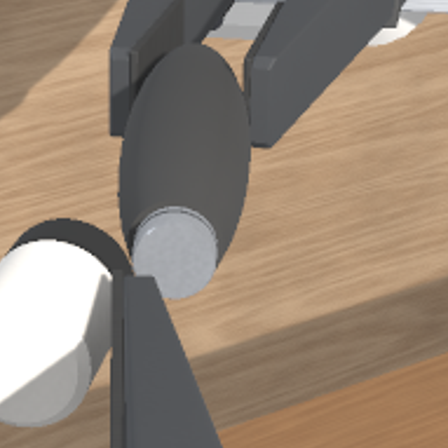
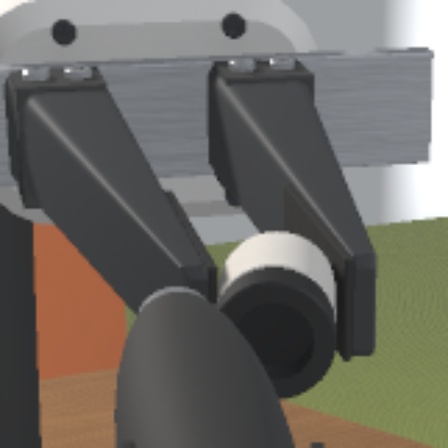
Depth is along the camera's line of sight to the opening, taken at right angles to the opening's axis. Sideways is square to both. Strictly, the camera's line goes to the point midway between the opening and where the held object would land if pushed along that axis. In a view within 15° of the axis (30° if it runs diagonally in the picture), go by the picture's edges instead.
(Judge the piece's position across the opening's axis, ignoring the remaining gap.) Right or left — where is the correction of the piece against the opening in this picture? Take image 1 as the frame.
Left
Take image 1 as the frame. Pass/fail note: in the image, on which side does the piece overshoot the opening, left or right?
Right
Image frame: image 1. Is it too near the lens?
Yes
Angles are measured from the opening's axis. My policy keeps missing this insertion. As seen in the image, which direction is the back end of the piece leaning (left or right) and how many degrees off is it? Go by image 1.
Left, 8 degrees
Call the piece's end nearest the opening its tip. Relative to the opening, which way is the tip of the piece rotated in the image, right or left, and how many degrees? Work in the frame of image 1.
Right, 8 degrees
